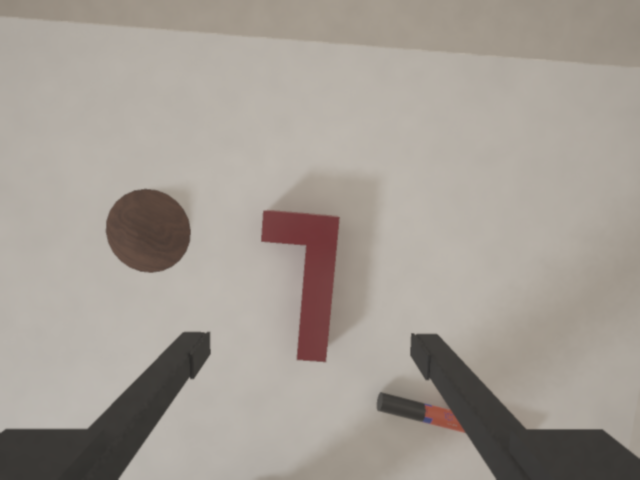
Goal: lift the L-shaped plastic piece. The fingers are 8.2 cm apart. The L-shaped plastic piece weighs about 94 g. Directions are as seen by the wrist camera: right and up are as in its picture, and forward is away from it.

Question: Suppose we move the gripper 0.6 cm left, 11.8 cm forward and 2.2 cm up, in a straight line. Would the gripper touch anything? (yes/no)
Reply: no

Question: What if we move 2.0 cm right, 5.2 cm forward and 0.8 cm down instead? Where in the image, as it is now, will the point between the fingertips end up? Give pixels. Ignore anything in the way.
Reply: (349, 330)

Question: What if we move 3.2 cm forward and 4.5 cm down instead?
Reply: (312, 413)
